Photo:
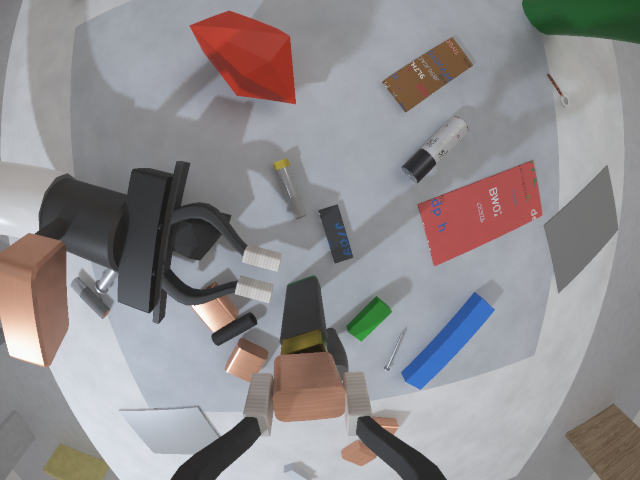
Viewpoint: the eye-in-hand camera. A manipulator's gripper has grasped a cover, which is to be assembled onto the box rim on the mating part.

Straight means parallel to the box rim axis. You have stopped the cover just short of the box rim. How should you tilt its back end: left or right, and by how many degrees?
Left, 3.8°

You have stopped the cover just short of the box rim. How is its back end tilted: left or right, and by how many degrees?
Right, 3.8°

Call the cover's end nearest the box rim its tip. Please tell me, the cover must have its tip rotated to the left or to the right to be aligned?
To the right.

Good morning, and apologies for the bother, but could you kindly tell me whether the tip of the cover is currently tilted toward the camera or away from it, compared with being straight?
Away

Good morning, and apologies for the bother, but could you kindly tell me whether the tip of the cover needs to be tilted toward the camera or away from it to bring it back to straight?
Toward

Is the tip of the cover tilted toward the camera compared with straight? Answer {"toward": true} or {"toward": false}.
{"toward": false}

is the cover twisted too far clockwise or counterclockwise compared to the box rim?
clockwise

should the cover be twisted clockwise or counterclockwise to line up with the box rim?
counterclockwise

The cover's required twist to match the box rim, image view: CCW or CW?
CCW
